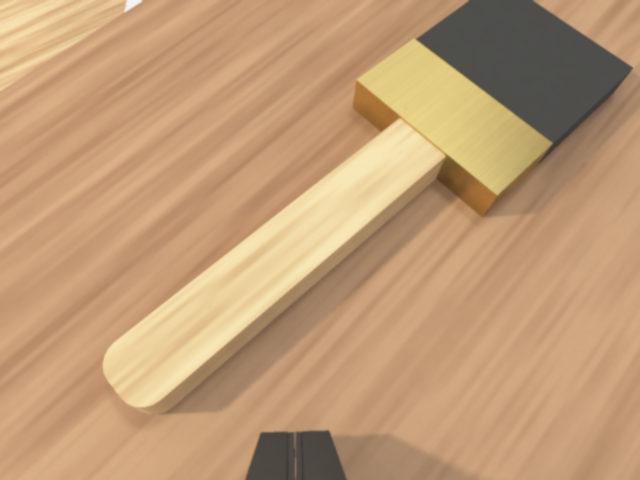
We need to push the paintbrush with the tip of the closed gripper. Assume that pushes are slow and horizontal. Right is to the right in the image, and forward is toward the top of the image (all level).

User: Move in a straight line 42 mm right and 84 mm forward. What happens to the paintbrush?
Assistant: It slides along with almost no turn.

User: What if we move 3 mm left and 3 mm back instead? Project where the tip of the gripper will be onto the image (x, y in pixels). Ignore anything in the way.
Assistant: [282, 474]

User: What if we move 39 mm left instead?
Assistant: [115, 459]

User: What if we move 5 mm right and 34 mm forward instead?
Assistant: [319, 314]
